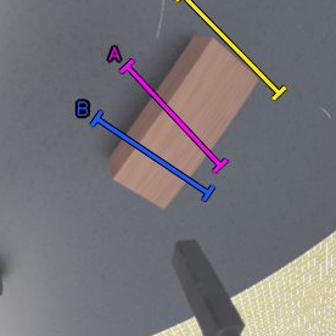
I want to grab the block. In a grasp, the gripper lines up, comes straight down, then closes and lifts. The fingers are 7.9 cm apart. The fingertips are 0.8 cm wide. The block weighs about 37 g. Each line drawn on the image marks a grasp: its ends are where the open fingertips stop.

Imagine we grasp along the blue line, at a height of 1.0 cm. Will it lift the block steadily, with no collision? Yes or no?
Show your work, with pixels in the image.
Open fingertips: (96, 118) and (208, 193)
Way in: clear.
The fingers overlap it by 1.2 cm from their tips.
Width at the pads: 3.3 cm
Once gripped, the pads press on it head-on.
Weight: about 37 g
Center of mass: (181, 121), 2.3 cm horizontally from the middle of where it's gripped
The pads can hold that.
Answer: Yes
